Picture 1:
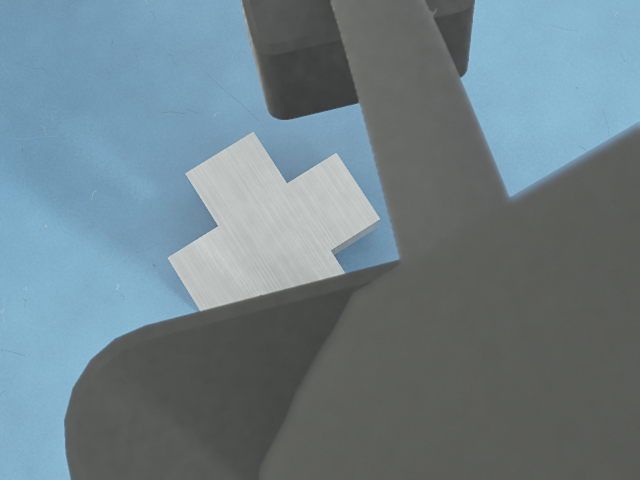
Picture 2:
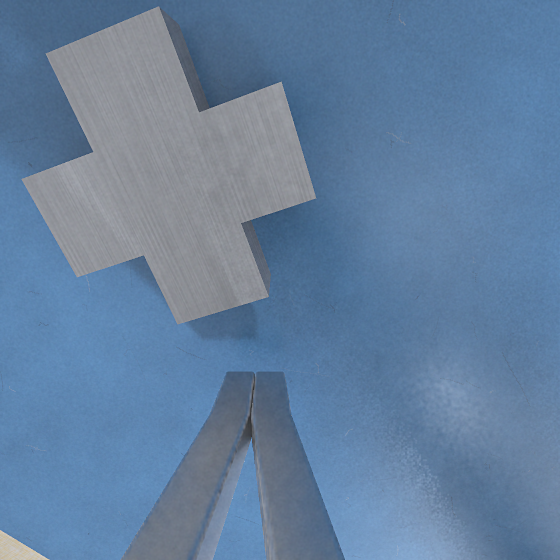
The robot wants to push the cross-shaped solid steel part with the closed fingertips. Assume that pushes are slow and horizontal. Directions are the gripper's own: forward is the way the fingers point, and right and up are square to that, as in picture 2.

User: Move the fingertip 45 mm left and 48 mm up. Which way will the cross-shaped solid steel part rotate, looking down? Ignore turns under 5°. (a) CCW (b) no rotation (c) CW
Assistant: c

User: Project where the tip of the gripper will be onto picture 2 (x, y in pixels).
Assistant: (95, 248)

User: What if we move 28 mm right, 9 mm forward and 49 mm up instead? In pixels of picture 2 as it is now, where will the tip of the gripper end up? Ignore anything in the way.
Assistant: (344, 234)

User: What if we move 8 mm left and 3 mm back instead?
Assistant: (229, 391)

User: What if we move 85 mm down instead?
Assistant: (262, 554)

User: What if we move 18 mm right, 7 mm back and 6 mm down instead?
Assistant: (309, 414)
